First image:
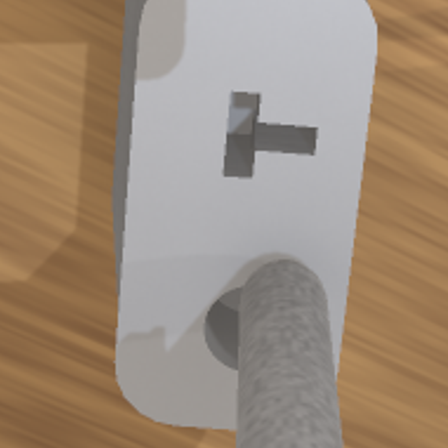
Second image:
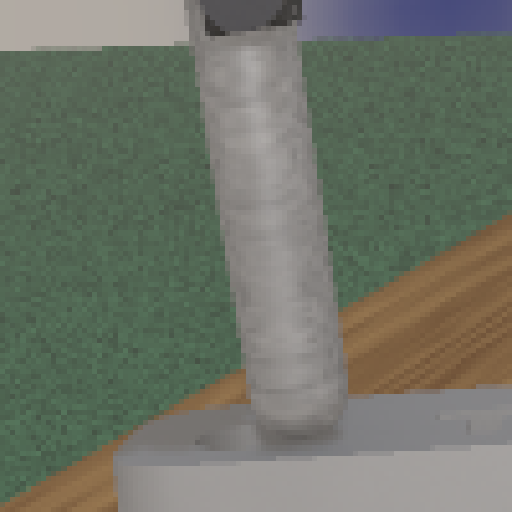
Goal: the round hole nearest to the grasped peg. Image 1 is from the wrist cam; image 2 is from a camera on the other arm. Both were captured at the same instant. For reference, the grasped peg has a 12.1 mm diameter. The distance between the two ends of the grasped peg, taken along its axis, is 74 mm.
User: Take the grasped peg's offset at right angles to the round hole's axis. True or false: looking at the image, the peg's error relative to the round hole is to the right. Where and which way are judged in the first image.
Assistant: True
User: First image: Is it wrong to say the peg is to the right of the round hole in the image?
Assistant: No
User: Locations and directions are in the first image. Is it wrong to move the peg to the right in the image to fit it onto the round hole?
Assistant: Yes
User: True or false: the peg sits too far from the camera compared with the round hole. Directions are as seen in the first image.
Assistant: False
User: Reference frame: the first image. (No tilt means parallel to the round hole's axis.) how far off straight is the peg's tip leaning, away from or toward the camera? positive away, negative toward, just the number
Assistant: -3°
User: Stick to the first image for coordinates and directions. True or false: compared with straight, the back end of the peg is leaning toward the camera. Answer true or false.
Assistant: false
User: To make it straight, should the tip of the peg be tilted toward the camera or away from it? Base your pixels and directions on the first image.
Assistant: The tip should be tilted 3° away from the camera.
